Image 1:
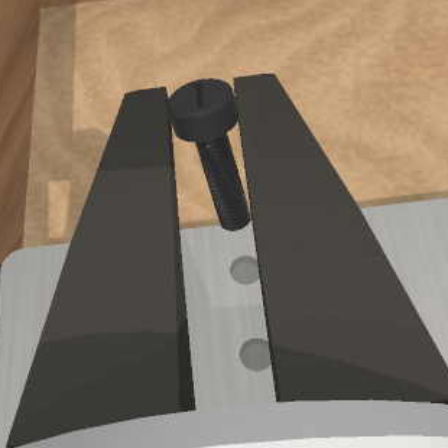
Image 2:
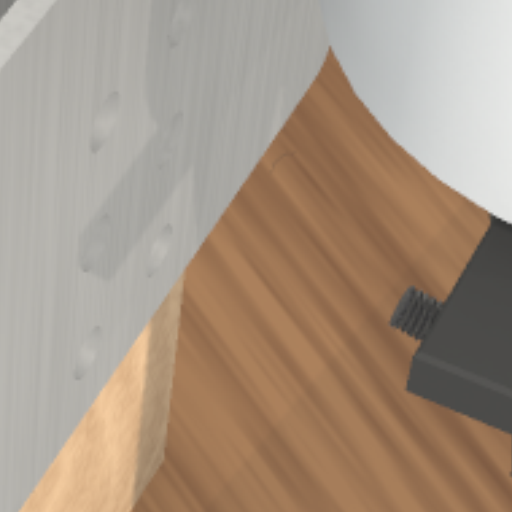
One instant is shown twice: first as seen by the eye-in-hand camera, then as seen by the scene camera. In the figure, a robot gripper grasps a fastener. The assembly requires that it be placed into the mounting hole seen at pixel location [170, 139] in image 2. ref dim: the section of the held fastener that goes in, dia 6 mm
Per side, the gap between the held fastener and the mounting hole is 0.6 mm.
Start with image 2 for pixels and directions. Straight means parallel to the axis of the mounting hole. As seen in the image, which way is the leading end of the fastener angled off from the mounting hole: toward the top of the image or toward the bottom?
top

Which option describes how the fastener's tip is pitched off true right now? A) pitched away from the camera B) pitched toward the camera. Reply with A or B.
B

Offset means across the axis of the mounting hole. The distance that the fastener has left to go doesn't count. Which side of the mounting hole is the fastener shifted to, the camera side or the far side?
The far side, 10.3 mm.

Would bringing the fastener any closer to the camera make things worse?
No

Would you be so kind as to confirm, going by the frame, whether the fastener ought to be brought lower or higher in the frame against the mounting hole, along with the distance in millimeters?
Higher, 8.2 mm

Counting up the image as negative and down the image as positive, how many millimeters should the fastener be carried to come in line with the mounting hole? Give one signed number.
-8.2 mm

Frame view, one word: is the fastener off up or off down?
down
